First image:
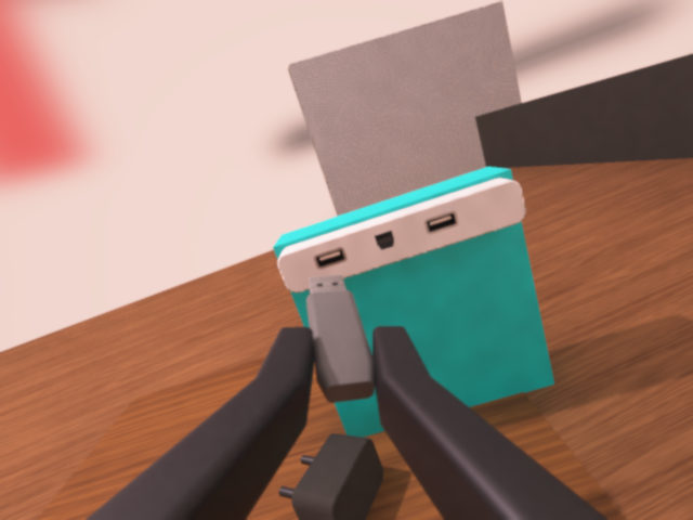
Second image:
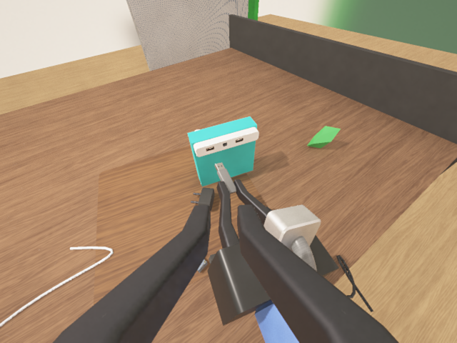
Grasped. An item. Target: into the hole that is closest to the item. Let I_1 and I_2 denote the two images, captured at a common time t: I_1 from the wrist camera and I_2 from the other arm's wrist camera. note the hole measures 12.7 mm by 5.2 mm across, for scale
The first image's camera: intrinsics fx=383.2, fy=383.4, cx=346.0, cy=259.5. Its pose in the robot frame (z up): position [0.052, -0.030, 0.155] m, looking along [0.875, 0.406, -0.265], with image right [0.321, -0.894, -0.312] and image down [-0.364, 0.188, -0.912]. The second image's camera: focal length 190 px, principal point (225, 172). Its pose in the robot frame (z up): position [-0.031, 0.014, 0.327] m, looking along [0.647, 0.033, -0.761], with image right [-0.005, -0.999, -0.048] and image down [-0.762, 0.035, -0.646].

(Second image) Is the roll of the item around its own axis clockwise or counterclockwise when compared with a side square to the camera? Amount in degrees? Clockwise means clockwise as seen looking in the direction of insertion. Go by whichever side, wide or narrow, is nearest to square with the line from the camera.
Unclear from this view: somewhere between 63 deg clockwise and 19 deg clockwise. A closer look or another angle would help.

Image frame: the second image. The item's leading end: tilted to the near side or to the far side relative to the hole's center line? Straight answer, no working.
Near side

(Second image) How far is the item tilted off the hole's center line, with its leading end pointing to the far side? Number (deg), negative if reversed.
-16

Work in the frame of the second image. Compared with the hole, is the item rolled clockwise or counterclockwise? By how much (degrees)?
Clockwise, 18 deg

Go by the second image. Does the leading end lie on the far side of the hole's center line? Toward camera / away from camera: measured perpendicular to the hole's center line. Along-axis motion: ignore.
No

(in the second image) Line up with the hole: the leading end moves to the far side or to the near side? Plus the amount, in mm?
Far side, 3 mm

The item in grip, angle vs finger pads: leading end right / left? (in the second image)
Left

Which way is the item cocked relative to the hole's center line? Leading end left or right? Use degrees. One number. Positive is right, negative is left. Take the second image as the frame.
-1
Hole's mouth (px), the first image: (330, 258)
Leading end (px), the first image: (325, 281)
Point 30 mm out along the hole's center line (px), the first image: (328, 279)
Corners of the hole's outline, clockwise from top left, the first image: (315, 257), (341, 248), (345, 259), (319, 267)
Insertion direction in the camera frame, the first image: [-0.01, -0.27, 0.96]
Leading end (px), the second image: (218, 163)
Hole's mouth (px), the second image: (210, 148)
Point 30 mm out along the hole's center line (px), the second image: (215, 160)
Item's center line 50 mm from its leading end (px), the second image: (232, 192)
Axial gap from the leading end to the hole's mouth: 40 mm
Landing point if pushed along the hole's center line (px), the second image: (210, 147)
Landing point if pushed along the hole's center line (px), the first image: (329, 252)

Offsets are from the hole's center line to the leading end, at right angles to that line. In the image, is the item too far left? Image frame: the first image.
Yes

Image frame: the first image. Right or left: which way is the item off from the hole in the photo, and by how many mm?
Left, 1 mm
